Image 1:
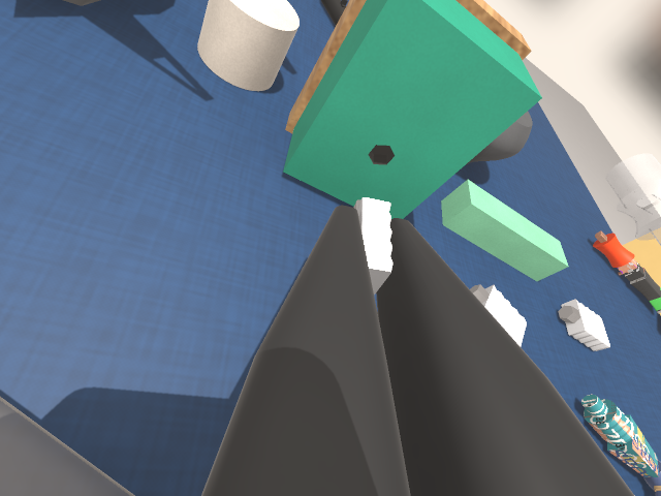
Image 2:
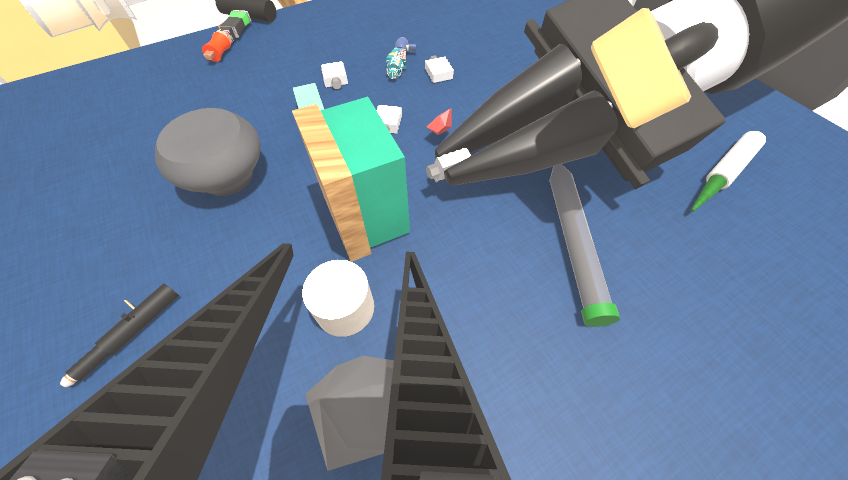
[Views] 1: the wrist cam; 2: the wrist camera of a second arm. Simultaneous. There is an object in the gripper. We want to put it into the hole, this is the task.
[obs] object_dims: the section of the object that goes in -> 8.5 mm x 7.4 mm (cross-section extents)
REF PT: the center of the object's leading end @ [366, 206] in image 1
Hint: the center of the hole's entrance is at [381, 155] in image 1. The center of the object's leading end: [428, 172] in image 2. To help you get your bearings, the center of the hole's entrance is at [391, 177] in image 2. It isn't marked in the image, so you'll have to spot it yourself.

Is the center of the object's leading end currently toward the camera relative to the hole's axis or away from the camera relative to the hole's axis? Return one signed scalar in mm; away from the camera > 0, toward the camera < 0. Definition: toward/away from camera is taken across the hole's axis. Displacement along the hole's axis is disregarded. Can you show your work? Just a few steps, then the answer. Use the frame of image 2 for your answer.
Image 2: leading end at [428, 172], hole at [391, 177]
Image 1: leading end at [366, 206], hole at [381, 155]
Let g be the gap along the axis, d the offset away from image 2's camera, and s the offset downward in image 2
s ≈ 4.6 mm
In image 2 it looks 22.8 mm out along the axis: 0.98 g - 0.2 d = 22.8
In image 1 it looks 14.6 mm out along the axis: 0.6 g + 0.8 d + 0.04 s = 14.6
Solving: g = 23.4 mm, d = 0.5 mm
Answer: 0.5

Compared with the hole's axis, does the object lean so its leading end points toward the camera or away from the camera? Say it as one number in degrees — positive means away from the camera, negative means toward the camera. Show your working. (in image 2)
Leading end at [428, 172]
20 mm back along its center line: [456, 162]
If it were straight, that would be at [457, 162]
The difference has a component of 0.9 px away from the camera
At about 0.59 px/mm, that's 0.9 / 0.59 = 1.5 mm
Its back end leans asin(1.5 / 20) = 4° that way, so its leading end points toward the camera
Answer: -4

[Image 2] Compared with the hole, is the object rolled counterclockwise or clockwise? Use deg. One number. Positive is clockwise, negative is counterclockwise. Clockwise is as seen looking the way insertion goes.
-17

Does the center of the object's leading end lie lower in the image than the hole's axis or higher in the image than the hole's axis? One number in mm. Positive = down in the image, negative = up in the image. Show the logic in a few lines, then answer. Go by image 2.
Leading end at [428, 172], hole at [391, 177]
Gap along the axis ≈ 23.4 mm
Pushed straight in, it lands at [394, 185]
Its miss has a component of 7.7 px down in the image
Scale that way ≈ 1.68 px/mm
Offset = 7.7 / 1.68 = 4.6 mm
Answer: 4.6
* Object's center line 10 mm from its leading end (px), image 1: [366, 234]
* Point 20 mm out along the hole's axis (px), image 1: [381, 196]
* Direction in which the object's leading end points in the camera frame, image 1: [0.07, -0.84, 0.54]
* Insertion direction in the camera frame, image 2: [-0.91, 0.36, -0.22]
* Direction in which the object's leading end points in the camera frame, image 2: [-0.88, 0.37, -0.29]
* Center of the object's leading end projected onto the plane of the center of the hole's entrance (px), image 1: [367, 157]
